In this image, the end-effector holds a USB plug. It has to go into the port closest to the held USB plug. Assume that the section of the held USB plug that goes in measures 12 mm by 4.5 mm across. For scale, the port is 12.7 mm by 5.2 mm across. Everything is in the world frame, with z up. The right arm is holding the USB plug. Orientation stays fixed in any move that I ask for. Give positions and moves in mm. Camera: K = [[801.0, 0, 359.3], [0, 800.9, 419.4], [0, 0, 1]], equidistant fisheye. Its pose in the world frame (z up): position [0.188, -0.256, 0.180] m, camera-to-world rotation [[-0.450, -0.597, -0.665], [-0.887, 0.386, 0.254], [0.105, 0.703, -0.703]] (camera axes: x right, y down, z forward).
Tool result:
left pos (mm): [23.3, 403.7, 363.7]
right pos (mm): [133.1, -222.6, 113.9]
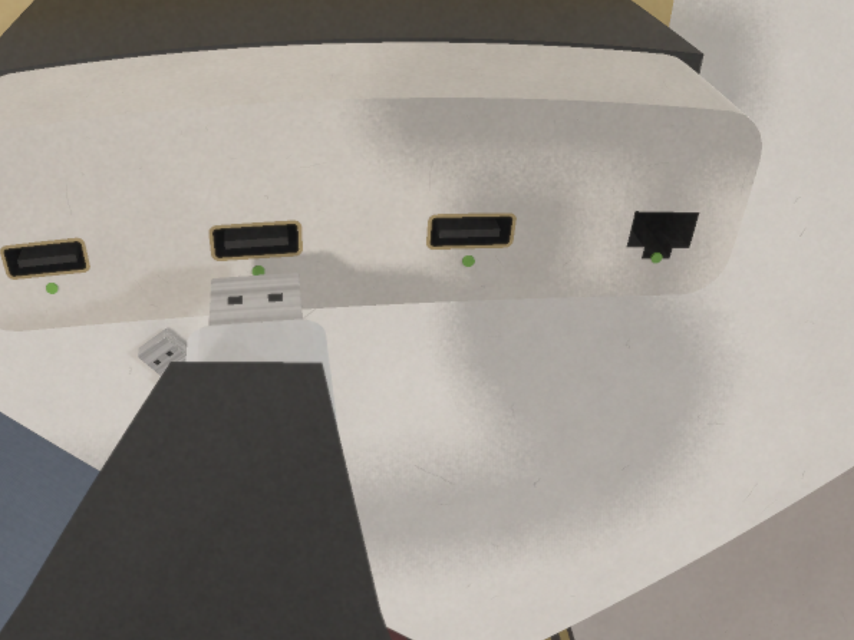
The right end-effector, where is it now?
[133.1, -222.6, 113.9]
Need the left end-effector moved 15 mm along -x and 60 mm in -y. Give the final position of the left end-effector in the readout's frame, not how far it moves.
[8.3, 343.7, 363.7]
